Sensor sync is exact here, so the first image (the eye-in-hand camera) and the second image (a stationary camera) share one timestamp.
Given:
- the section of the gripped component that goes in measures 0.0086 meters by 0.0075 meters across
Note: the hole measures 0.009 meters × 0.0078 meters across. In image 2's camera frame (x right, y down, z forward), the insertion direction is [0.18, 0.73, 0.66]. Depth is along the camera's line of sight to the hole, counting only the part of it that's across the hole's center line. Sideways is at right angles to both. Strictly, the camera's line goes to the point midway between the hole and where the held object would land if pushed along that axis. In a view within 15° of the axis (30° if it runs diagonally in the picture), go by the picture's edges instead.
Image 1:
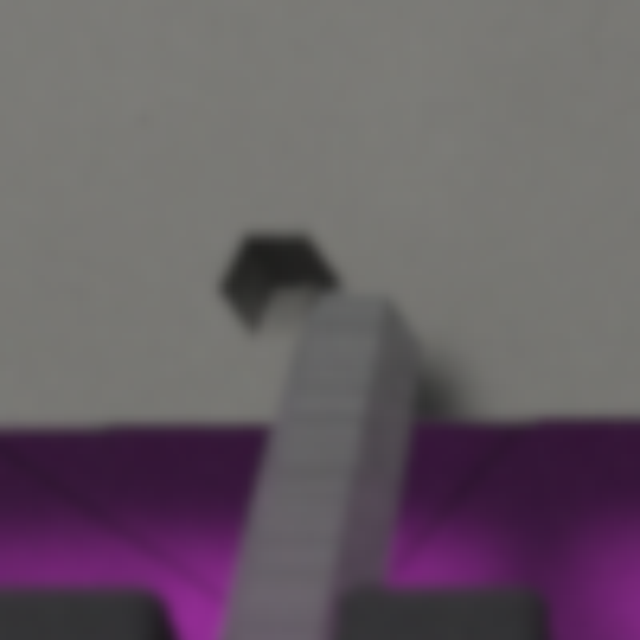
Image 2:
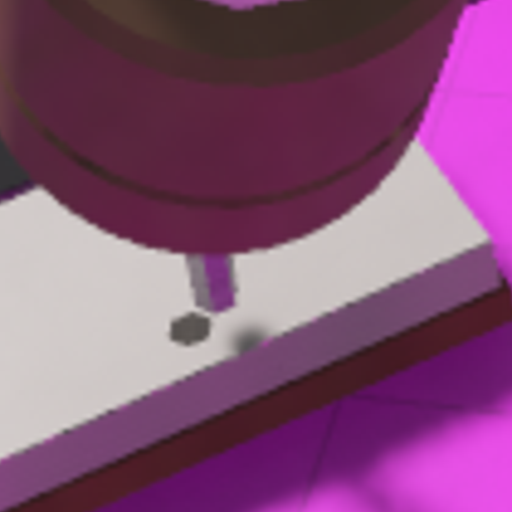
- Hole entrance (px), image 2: [190, 329]
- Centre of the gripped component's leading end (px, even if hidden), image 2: [217, 298]
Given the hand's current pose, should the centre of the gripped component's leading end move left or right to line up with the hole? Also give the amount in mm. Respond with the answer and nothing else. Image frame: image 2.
6.1 mm left
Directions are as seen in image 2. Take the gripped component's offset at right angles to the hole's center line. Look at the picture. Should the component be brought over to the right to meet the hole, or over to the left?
left
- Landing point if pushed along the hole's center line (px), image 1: [368, 307]
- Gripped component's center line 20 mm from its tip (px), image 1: [326, 499]
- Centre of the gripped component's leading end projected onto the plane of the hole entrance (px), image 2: [222, 321]
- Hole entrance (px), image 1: [281, 288]
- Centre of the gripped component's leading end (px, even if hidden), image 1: [359, 341]
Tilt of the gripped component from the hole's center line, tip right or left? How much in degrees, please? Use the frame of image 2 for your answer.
1.5 degrees left
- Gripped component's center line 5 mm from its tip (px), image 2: [213, 281]
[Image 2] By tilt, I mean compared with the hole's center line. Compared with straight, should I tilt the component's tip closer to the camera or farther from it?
Closer to the camera.
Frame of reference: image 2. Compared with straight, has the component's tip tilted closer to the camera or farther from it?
Farther from the camera.
